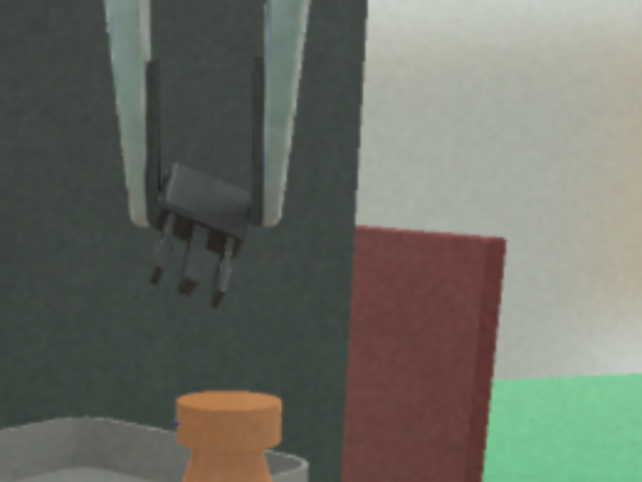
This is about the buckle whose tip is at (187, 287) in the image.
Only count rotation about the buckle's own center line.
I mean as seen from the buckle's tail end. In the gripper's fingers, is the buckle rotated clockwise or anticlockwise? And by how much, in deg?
anticlockwise, 24 degrees

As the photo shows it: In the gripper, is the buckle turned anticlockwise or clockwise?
clockwise

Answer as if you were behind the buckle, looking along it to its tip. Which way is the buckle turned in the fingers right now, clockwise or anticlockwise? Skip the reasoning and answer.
anticlockwise

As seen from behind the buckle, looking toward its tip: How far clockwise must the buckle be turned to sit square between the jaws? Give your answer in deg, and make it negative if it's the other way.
24
